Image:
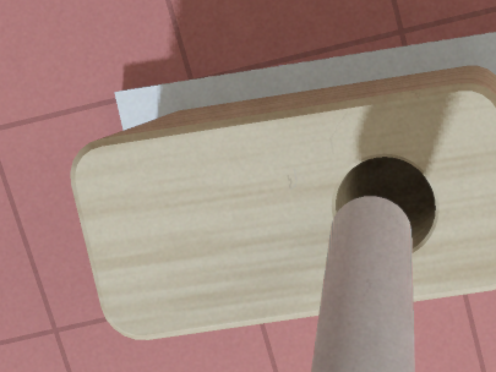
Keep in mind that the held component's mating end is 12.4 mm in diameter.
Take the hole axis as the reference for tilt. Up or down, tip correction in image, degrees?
Down 11°
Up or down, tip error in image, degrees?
Up 11°
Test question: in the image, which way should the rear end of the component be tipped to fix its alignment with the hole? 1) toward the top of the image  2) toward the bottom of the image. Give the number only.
1
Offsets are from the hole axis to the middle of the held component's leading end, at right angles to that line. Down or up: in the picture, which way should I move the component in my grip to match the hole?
up
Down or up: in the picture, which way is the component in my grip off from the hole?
down
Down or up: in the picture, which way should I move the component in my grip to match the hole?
up
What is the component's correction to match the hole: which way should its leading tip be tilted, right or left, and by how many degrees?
Right, 4 degrees
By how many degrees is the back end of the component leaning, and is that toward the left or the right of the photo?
4°, toward the right.
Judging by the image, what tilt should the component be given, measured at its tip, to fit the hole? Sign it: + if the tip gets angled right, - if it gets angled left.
4°
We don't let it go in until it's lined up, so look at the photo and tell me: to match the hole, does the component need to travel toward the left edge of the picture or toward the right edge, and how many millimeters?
Toward the right edge, 1 mm
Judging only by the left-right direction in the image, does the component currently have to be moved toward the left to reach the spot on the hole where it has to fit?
No
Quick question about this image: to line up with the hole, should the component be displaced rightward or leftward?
It should be displaced rightward.
